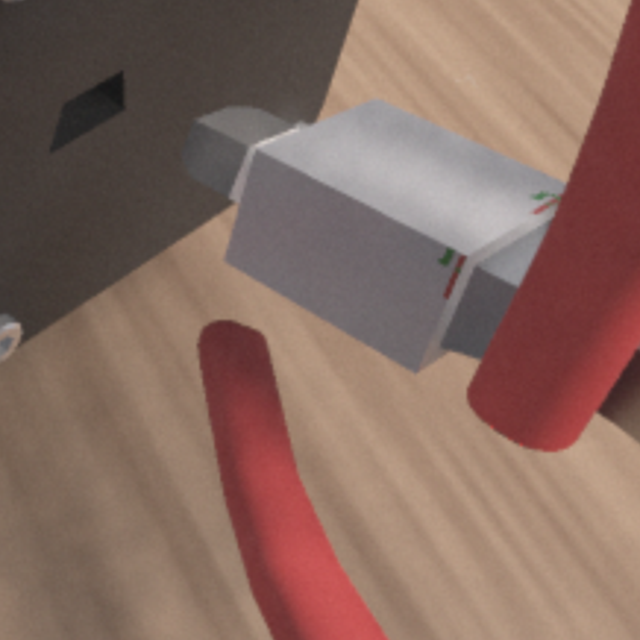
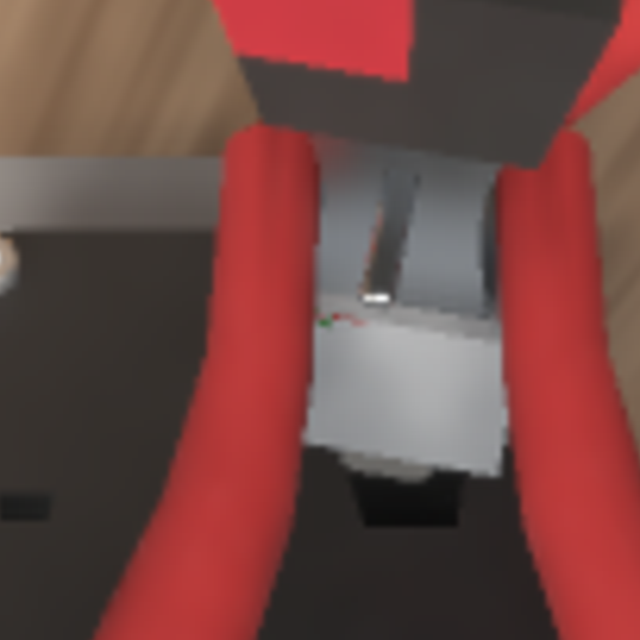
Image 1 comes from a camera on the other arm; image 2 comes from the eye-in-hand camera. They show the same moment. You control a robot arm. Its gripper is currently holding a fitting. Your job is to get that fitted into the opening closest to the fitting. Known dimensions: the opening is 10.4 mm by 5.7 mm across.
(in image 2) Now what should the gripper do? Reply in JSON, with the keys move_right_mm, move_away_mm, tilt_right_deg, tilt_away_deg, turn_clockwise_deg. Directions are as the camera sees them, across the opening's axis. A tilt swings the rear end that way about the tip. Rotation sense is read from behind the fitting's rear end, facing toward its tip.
{"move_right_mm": 2.0, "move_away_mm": 4.5, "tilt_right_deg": 1, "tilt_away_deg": 8, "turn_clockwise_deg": -14}
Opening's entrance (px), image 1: [90, 109]
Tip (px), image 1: [207, 129]
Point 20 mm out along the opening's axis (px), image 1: [245, 227]
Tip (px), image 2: [388, 457]
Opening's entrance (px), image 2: [408, 498]
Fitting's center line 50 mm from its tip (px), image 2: [418, 52]
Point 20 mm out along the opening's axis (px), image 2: [427, 352]
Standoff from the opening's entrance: 12 mm
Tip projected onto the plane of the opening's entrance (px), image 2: [379, 539]
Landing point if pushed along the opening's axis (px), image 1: [116, 64]
